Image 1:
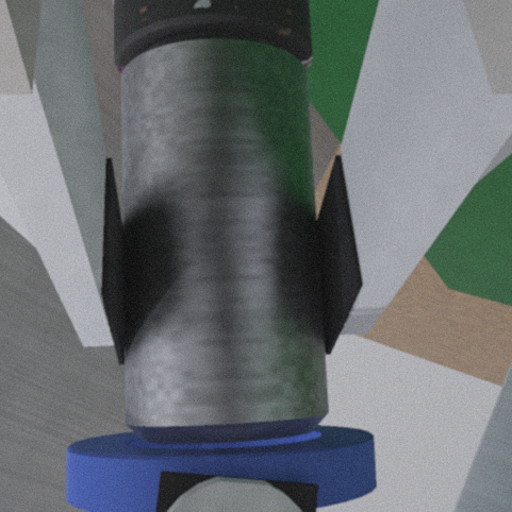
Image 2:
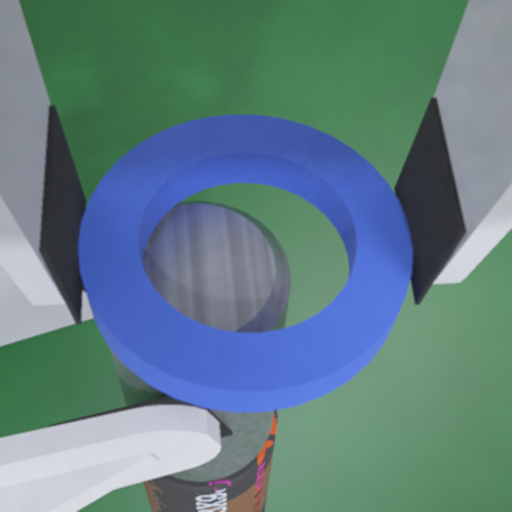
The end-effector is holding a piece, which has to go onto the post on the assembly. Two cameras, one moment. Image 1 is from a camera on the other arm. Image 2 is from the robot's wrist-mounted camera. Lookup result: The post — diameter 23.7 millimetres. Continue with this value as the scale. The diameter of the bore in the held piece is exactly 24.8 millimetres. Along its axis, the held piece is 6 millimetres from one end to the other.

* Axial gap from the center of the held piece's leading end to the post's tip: 1 mm
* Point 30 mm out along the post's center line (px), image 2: (181, 80)
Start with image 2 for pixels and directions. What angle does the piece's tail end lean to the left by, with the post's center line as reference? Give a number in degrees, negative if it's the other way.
-1
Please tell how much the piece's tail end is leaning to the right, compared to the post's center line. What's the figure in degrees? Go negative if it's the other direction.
1
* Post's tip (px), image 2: (193, 268)
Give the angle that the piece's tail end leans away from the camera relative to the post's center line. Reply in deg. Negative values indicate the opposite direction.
-1
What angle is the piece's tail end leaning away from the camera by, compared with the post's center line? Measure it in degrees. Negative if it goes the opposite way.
-1
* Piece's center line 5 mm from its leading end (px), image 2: (248, 239)
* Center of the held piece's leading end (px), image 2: (247, 263)
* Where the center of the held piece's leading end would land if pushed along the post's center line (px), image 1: (222, 431)
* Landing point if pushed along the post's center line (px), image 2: (247, 266)
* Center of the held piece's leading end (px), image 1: (223, 437)
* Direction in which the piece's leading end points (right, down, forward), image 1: [-0.03, -0.98, 0.17]
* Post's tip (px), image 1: (228, 434)
